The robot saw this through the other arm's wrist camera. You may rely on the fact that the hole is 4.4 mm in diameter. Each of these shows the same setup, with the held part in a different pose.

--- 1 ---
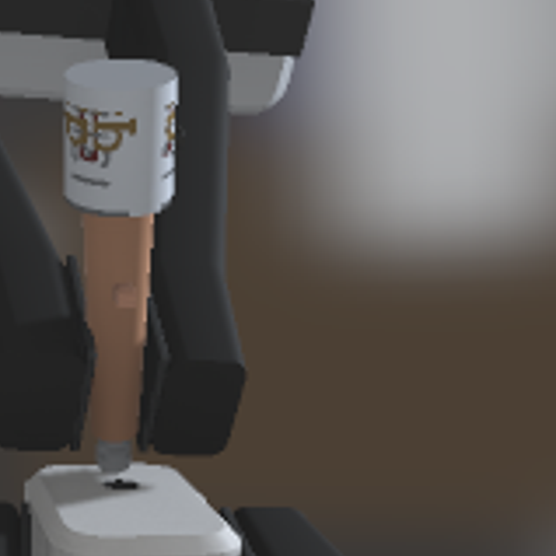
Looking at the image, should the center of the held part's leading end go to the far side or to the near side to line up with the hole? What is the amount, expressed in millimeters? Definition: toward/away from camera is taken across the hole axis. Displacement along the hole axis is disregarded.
6.2 mm to the near side
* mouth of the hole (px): (121, 484)
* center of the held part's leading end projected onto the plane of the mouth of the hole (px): (113, 470)
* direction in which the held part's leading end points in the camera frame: [0.01, 0.88, 0.48]
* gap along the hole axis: 0.8 mm

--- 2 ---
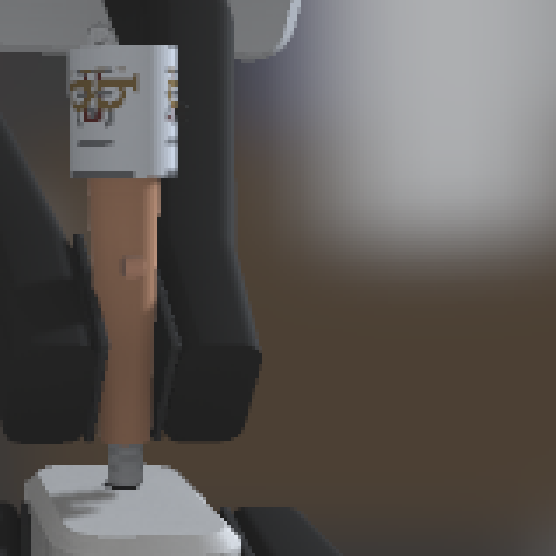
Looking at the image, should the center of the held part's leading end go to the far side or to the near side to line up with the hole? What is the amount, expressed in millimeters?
3.0 mm to the far side
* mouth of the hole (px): (121, 484)
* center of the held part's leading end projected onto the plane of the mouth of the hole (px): (125, 492)
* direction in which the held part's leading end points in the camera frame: [0.02, 0.99, 0.16]
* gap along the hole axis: 1.2 mm

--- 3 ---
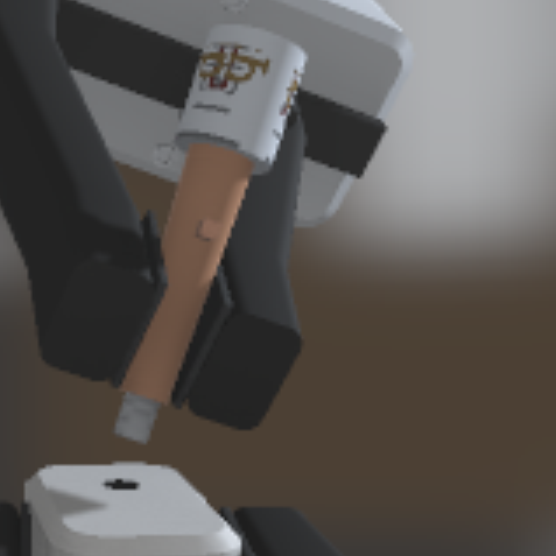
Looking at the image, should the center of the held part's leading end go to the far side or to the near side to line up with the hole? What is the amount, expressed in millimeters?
1.3 mm to the far side
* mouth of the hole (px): (121, 484)
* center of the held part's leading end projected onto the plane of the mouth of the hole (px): (127, 488)
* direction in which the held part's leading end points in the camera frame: [-0.31, 0.95, -0.05]
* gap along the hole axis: 5.8 mm

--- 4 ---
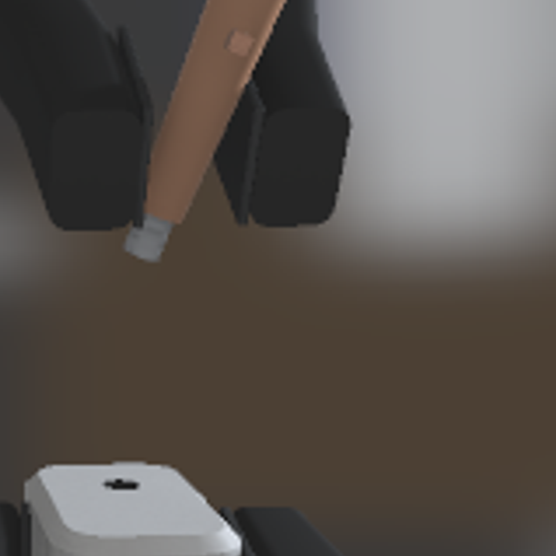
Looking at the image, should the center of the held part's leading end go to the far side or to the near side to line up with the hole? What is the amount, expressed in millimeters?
2.9 mm to the far side
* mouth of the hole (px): (121, 484)
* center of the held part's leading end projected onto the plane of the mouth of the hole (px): (131, 492)
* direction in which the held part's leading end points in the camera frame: [-0.35, 0.89, 0.30]
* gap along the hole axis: 27.1 mm

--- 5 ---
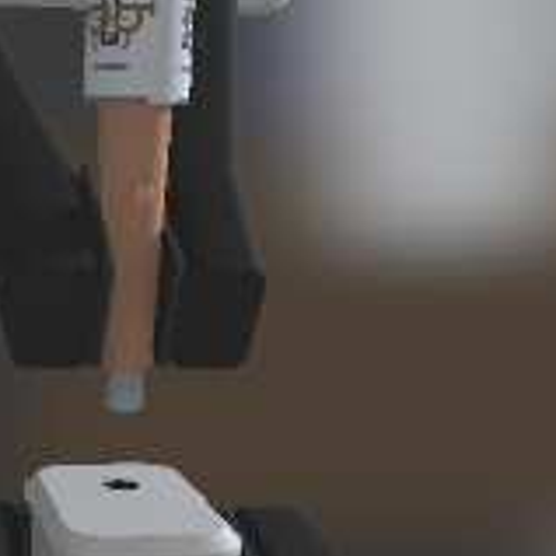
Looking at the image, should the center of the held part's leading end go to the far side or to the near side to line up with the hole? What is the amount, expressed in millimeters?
0.0 mm
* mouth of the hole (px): (121, 484)
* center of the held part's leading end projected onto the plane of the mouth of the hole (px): (121, 484)
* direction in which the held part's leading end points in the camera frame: [-0.03, 0.98, 0.18]
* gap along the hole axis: 9.1 mm

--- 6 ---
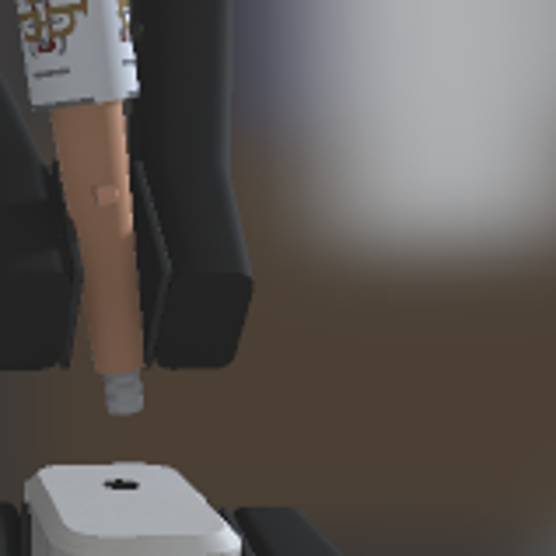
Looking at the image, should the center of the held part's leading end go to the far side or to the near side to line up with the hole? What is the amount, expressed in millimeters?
2.1 mm to the far side
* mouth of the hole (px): (121, 484)
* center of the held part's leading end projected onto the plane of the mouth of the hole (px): (123, 489)
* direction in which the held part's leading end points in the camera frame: [0.14, 0.97, 0.21]
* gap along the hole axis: 9.4 mm

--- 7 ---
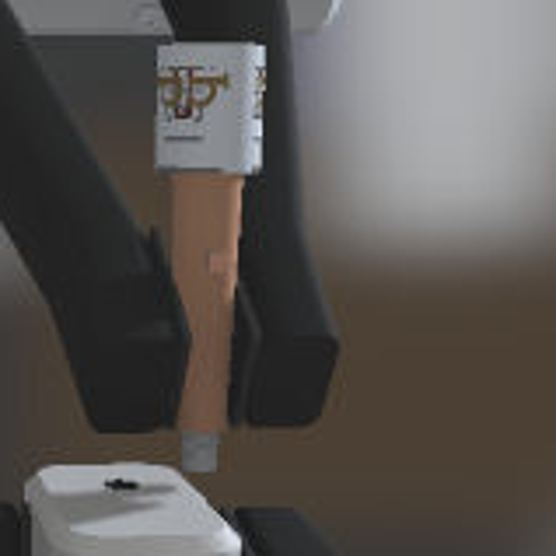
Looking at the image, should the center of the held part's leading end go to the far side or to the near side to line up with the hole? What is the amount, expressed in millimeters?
1.9 mm to the near side
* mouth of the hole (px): (121, 484)
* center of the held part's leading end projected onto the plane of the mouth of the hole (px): (198, 484)
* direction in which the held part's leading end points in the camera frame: [0.00, 0.98, 0.20]
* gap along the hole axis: 1.9 mm

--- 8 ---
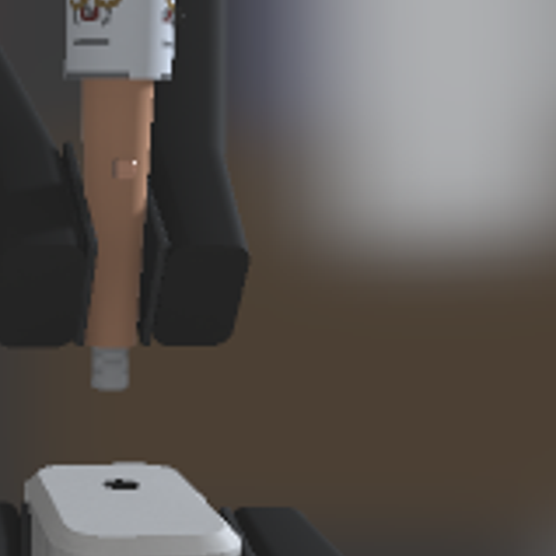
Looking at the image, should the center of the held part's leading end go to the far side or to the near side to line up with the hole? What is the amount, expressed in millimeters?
0.4 mm to the far side
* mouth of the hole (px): (121, 484)
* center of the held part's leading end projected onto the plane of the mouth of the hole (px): (105, 485)
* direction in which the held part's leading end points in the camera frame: [-0.02, 0.98, 0.19]
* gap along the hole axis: 11.6 mm
